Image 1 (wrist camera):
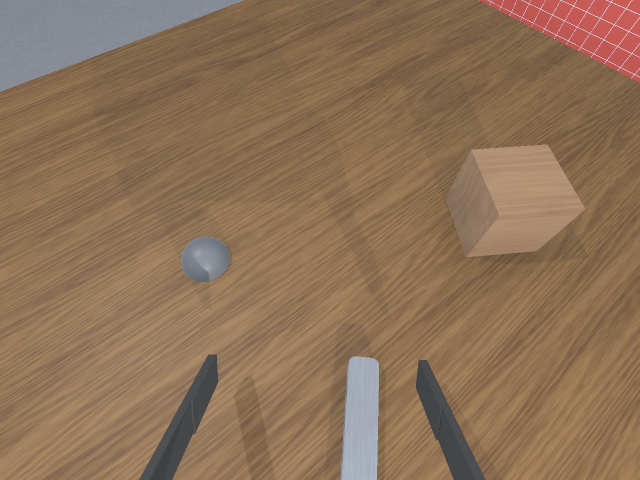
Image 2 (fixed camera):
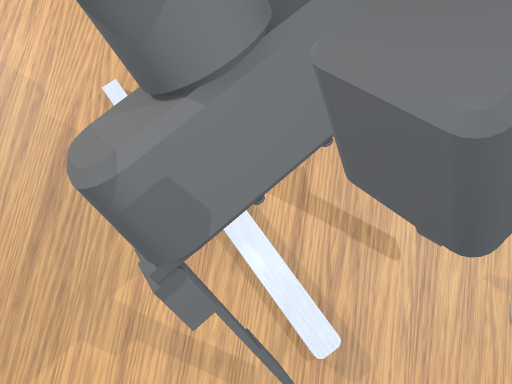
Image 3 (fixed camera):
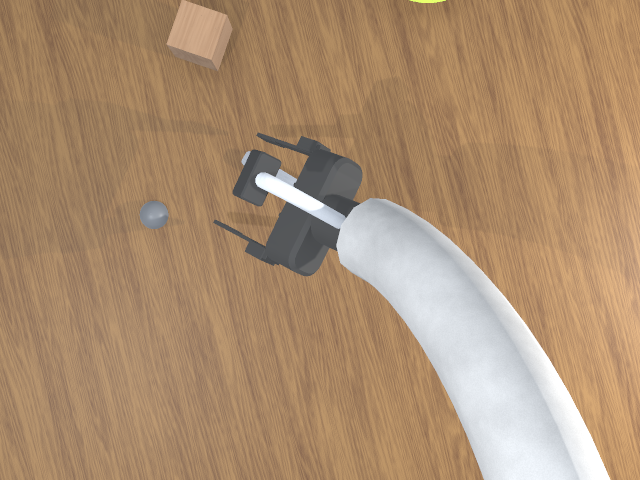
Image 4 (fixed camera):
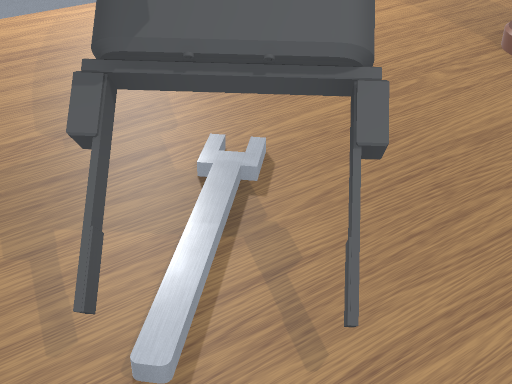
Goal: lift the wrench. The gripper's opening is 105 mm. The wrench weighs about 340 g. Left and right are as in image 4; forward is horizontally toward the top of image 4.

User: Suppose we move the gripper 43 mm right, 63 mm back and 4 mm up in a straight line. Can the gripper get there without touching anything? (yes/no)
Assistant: yes
